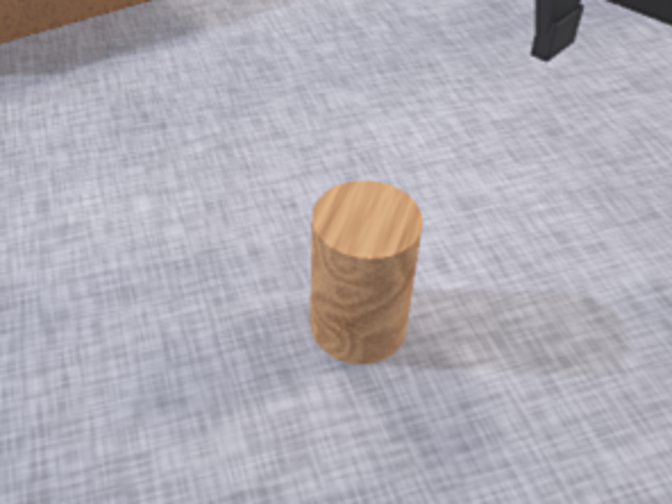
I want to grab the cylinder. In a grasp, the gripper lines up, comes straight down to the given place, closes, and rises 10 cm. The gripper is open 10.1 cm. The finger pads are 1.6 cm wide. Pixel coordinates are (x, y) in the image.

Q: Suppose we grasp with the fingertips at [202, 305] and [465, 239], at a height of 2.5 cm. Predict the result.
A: It's held firmly, and lifts cleanly.
